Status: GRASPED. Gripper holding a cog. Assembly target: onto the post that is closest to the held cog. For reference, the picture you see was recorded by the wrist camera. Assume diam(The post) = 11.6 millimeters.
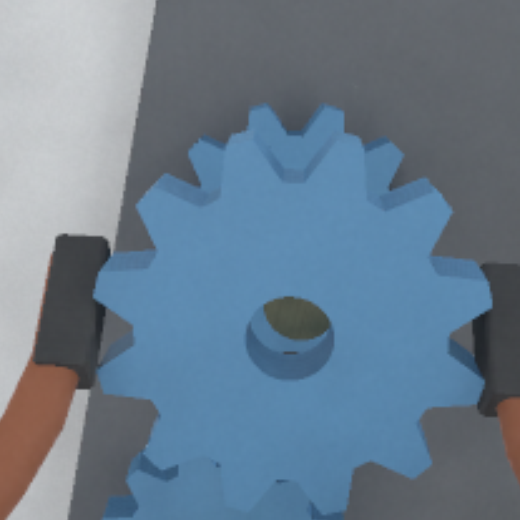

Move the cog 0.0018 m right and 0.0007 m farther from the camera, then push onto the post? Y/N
No. Tilt the cog's back end 2 degrees right, pivoting on its leading end. Then make that move, and slide it straight on.
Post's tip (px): [301, 303]
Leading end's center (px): [290, 315]
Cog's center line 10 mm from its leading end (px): [289, 338]
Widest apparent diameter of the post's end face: 77 px
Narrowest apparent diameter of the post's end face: 73 px
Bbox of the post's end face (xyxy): [263, 266, 339, 340]
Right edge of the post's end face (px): [339, 299]
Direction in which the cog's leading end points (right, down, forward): [0.06, -0.33, 0.94]
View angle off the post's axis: 15 degrees
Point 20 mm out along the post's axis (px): [307, 343]
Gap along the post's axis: 0.0080 m
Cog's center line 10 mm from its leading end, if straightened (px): [292, 335]
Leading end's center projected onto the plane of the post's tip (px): [289, 300]
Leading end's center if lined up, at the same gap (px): [303, 318]
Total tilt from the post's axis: 3 degrees
